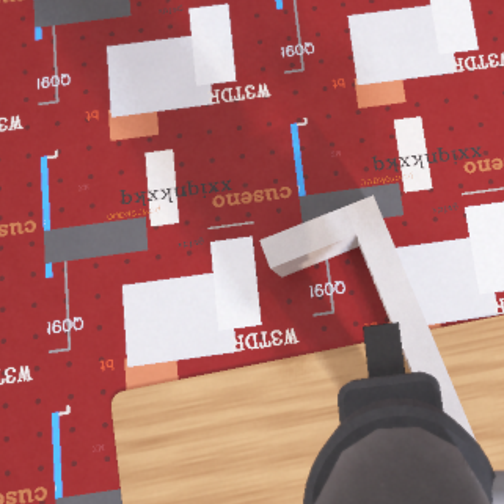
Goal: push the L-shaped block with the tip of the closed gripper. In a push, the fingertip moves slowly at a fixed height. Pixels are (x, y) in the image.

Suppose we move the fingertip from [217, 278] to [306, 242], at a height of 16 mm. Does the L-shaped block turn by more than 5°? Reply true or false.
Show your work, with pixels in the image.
In the image, it goes mostly right.
The center of mass is at [382, 301].
The push's line passes above the center of mass.
Pushing right, above the center of mass, turns it clockwise.
Answer: true
